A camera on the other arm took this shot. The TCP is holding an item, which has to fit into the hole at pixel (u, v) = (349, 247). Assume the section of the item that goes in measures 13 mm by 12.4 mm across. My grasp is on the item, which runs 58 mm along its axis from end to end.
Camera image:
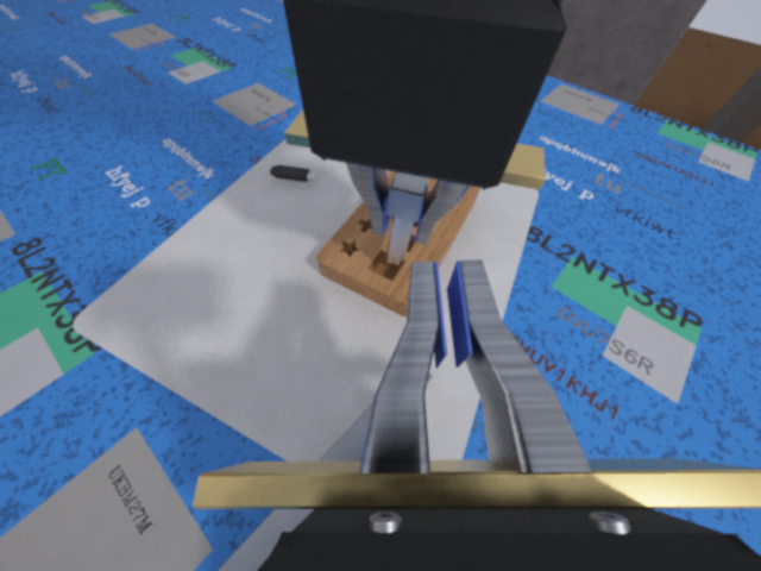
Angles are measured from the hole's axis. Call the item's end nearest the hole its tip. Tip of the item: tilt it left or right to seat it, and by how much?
Right by 4°
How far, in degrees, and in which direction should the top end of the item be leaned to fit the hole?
4° to the left
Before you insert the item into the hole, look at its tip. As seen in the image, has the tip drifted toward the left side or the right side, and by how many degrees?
The left side, 4 degrees
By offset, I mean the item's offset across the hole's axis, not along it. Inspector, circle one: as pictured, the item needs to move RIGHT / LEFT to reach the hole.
Left
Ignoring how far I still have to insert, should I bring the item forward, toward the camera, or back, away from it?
I should bring it back.
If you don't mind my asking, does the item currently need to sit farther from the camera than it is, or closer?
farther
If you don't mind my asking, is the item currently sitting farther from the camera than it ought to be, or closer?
closer
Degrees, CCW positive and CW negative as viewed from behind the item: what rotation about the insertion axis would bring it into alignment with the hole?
-15°
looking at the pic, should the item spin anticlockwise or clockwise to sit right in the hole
clockwise
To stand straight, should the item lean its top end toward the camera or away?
toward
